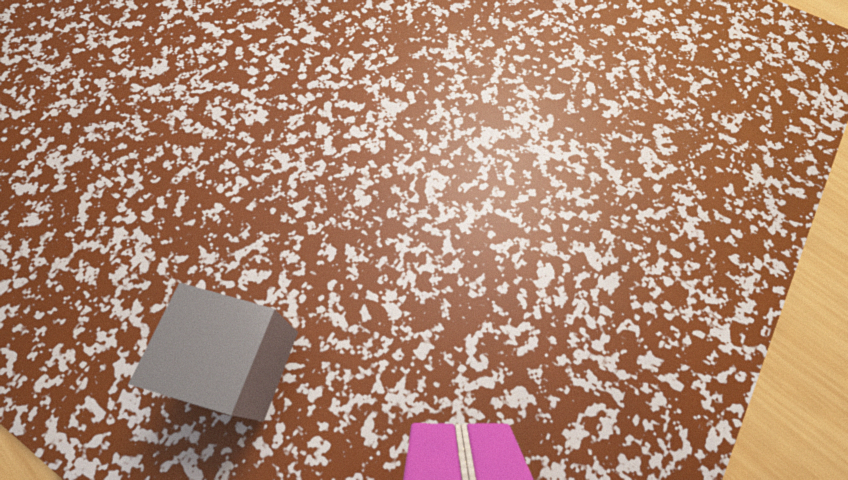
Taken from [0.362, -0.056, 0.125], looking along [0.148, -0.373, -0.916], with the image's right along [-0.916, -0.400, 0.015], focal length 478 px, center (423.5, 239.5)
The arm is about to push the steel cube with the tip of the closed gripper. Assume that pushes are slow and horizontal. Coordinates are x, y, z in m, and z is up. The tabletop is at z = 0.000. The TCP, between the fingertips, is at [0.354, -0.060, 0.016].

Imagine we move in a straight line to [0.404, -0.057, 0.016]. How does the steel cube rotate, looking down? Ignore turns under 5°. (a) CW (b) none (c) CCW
b

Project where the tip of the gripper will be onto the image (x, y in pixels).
[245, 361]

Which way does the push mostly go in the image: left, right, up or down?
left

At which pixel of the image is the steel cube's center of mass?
[223, 354]
